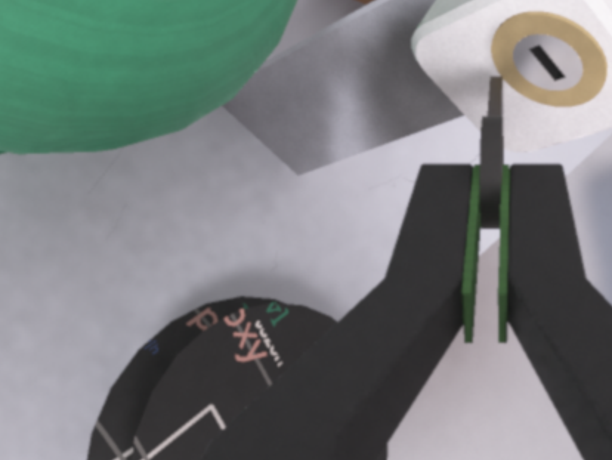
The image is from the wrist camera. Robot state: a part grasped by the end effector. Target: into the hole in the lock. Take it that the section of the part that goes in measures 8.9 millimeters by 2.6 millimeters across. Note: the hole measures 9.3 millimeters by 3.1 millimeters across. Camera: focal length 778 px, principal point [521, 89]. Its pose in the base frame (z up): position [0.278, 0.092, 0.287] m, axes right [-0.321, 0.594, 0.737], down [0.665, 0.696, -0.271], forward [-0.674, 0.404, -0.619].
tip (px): [497, 87]
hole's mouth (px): [547, 63]
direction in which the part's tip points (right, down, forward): [0.00, -0.49, 0.87]
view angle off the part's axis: 29 deg
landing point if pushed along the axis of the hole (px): [500, 82]
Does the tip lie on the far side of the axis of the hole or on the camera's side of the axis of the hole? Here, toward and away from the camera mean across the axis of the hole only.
far side
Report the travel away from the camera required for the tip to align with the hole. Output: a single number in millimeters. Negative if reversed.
-11.5
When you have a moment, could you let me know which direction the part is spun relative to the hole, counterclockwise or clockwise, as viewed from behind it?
Clockwise
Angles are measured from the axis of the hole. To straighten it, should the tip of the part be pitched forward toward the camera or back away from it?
The tip should be pitched forward toward the camera.
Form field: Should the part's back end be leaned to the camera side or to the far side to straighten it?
The back end should be leaned 21° to the far side.
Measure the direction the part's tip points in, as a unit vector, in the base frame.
[-0.91, 0.01, -0.41]
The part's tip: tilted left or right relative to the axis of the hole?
left
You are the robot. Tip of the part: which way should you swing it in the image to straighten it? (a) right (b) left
a
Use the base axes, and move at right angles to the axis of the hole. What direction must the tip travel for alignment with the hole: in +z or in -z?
+z
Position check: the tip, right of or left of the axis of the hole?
left
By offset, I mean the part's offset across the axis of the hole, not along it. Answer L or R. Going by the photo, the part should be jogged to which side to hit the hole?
R
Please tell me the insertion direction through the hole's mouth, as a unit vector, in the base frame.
[-1.00, 0.00, 0.00]
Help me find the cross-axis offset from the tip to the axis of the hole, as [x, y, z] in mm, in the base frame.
[0.0, -0.2, 13.5]
